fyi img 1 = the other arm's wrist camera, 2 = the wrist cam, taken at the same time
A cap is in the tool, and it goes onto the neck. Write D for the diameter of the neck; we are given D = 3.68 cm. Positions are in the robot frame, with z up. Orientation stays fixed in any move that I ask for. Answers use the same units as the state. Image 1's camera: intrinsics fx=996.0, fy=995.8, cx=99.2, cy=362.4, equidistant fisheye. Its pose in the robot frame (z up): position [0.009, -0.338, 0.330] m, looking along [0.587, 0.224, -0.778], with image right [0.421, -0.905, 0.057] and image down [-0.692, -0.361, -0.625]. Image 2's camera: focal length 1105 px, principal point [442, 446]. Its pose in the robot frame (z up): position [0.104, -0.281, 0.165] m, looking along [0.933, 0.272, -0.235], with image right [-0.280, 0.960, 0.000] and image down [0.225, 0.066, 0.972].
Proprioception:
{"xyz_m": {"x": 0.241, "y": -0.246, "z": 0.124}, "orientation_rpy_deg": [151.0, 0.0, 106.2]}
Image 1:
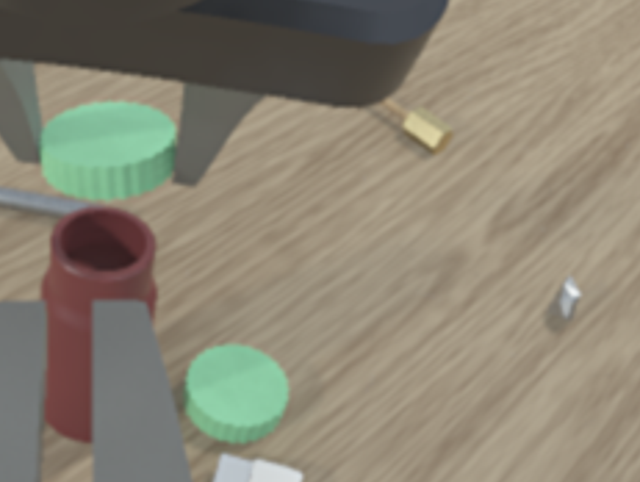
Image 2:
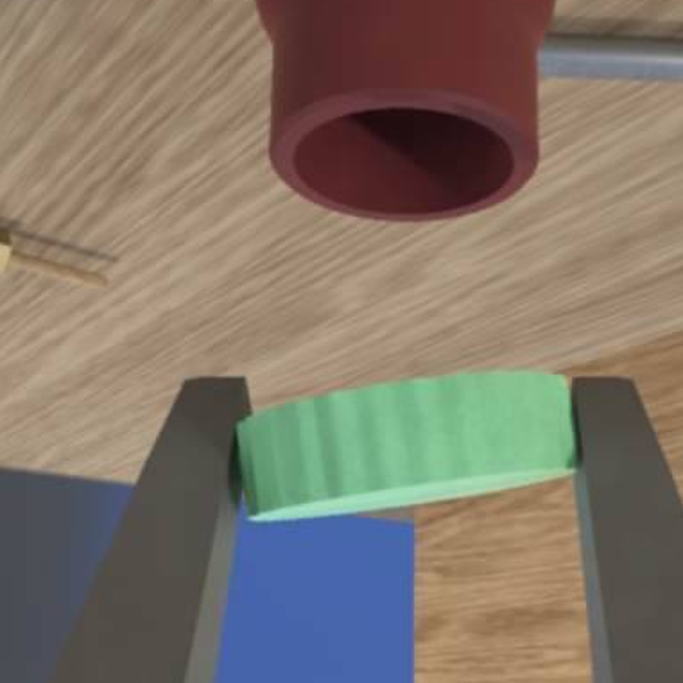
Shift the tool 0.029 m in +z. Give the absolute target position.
{"x": 0.241, "y": -0.246, "z": 0.153}
